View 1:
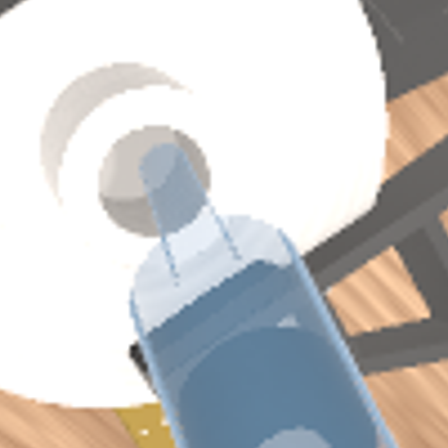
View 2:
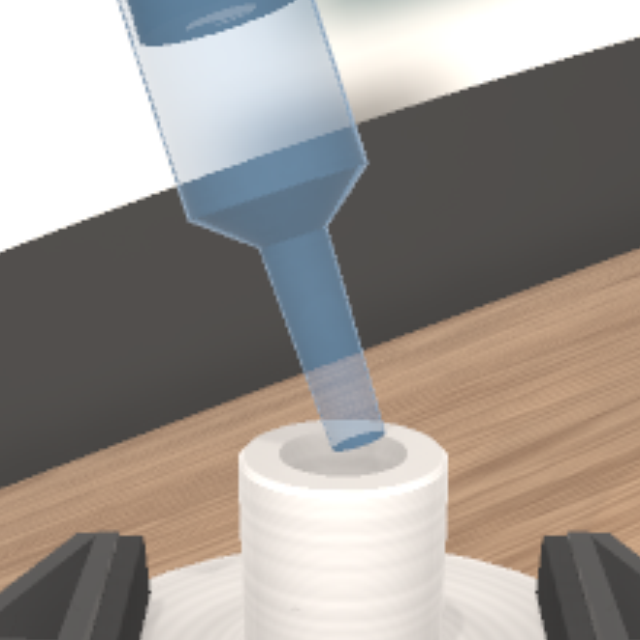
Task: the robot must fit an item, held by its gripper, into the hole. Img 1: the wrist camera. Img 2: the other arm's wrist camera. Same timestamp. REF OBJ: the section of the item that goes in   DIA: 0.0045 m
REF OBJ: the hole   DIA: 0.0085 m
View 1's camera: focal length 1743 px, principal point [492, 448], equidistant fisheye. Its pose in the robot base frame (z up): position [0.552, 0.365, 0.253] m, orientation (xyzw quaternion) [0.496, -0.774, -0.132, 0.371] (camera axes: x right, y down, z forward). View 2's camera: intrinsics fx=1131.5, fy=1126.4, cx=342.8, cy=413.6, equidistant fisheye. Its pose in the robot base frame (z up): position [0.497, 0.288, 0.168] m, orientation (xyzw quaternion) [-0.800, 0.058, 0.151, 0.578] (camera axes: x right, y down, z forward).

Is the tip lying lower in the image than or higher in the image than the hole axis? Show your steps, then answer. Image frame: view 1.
Tip at [163, 165], hole at [154, 181]
Gap along the axis ≈ 1.2 mm
Pushed straight in, it lands at [160, 162]
Its miss has a component of 18.6 px up in the image
Scale that way ≈ 13.3 px/mm
Offset = 18.6 / 13.3 = 1.4 mm
Answer: higher
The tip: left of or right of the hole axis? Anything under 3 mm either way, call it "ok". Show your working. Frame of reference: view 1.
Tip at [163, 165], hole at [154, 181]
Gap along the axis ≈ 1.2 mm
Pushed straight in, it lands at [160, 162]
Its miss has a component of 7.3 px right
Scale that way ≈ 13.4 px/mm
Offset = 7.3 / 13.4 = 0.5 mm
Answer: ok
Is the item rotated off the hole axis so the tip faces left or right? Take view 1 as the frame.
left
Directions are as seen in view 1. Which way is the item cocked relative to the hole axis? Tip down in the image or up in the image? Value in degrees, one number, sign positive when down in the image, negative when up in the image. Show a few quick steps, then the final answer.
Tip at [163, 165]
30 mm back along its center line: [270, 414]
If it were straight, that would be at [255, 263]
The difference has a component of 161.1 px down in the image
At about 16.48 px/mm, that's 161.1 / 16.48 = 9.8 mm
Its tail end leans asin(9.8 / 30) = 19° that way, so its tip points up in the image
Answer: -19
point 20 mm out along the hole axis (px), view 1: [208, 243]
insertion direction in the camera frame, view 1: [-0.35, -0.34, 0.87]
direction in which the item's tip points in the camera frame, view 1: [-0.36, -0.62, 0.70]
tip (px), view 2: [358, 440]
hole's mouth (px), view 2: [343, 452]
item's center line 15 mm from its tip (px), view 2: [286, 218]
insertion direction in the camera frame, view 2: [0.00, 0.94, 0.33]
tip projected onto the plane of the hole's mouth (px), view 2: [358, 458]
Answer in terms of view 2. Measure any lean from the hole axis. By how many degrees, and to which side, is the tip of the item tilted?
18° to the right
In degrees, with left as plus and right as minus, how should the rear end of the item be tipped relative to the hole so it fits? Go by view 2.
-18°
